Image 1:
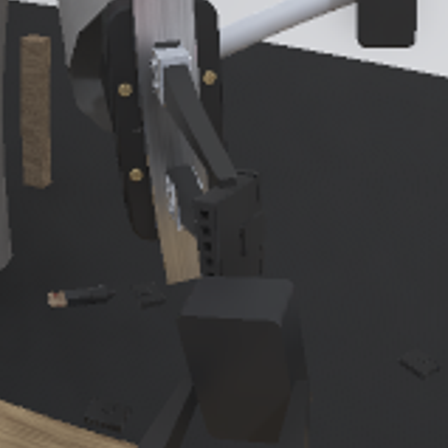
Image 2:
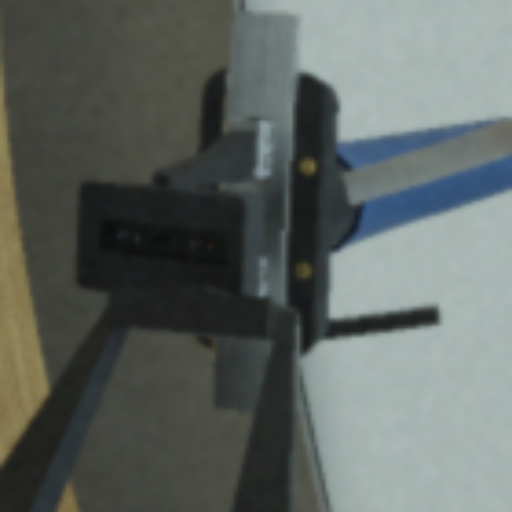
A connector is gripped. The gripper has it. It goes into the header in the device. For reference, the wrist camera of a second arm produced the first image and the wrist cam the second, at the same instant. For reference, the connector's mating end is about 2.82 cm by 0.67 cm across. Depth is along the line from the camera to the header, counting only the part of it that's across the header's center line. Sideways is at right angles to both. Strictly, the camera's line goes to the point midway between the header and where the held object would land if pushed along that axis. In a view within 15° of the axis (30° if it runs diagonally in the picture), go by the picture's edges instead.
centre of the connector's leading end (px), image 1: (208, 254)
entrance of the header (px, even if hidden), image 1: (259, 338)
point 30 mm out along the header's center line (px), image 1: (284, 272)
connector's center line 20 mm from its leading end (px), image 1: (248, 223)
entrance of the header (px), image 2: (161, 241)
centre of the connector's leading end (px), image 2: (226, 322)
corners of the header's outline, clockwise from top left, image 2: (100, 217), (227, 231), (226, 265), (99, 250)
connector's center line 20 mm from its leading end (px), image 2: (188, 312)
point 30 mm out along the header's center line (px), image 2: (103, 256)
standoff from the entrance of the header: 10.0 mm
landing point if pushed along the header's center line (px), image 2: (239, 313)
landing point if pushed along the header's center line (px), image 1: (195, 276)

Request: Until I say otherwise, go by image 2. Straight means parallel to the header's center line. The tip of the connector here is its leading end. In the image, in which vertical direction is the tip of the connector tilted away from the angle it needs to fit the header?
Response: Down

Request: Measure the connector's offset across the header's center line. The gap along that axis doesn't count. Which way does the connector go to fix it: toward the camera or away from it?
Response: Away from the camera, 9.3 mm.

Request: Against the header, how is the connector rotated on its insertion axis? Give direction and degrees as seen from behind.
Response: Anticlockwise 3°

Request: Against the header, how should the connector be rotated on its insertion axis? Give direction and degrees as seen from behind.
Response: Clockwise 3°

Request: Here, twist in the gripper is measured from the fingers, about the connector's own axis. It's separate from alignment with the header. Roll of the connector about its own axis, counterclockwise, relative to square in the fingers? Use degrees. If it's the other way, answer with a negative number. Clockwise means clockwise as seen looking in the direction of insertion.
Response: -1

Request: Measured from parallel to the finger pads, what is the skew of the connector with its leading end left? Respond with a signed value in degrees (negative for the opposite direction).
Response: -4
